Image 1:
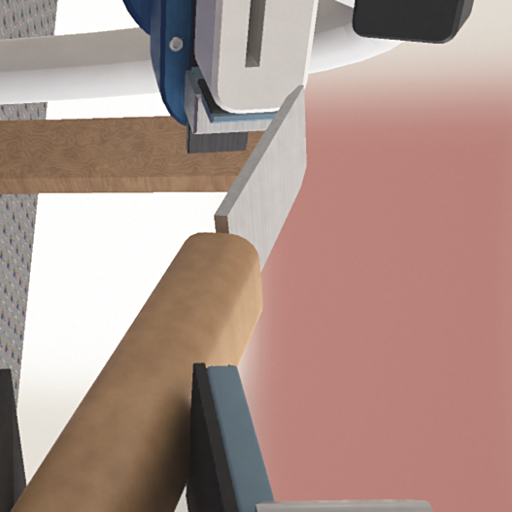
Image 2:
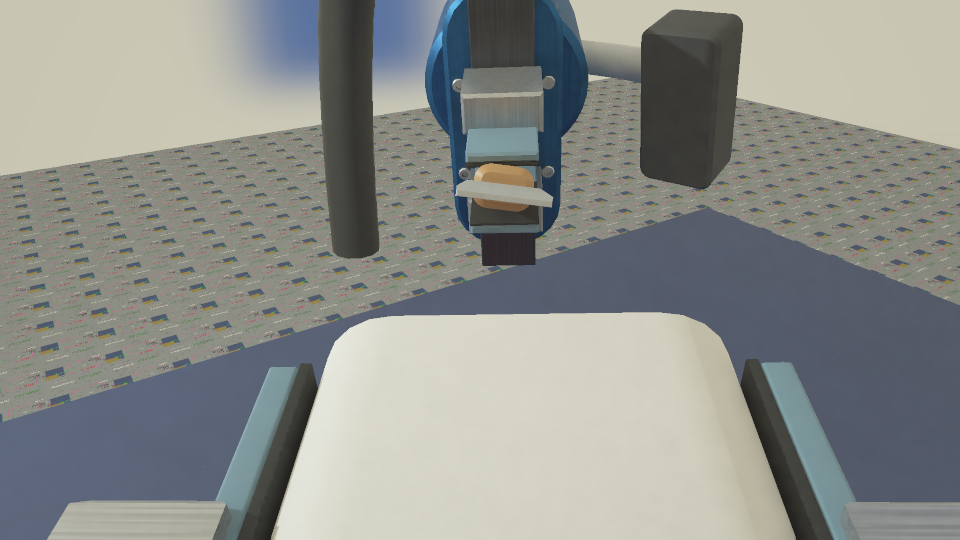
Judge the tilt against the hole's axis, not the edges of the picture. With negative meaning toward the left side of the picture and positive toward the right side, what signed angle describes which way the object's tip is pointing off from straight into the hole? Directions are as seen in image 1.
+26°
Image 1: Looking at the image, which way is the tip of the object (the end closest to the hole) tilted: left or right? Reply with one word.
right
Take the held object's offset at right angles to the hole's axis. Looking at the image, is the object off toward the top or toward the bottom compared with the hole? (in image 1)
It's off toward the bottom of the image.
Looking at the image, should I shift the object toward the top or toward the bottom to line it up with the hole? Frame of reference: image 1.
Shift it toward the top of the image.
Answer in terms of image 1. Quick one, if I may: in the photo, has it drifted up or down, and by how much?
Down, 4.9 mm
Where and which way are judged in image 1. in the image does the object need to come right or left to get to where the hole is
right
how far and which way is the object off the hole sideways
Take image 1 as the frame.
1.2 mm left
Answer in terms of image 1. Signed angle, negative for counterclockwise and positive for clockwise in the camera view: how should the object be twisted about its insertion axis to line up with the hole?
9°
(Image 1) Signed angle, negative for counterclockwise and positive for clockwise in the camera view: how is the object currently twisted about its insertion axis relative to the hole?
-9°
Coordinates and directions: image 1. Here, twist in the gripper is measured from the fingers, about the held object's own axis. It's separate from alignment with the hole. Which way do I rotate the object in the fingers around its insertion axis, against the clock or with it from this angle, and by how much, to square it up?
With the clock, 9°
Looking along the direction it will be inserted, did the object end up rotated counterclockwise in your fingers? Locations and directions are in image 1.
Yes
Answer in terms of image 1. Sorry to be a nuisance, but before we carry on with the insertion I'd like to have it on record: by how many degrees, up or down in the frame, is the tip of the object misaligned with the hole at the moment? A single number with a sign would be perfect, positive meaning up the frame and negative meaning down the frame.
+4°
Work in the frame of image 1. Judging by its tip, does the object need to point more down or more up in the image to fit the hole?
down
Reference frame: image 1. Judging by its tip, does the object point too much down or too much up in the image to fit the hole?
up
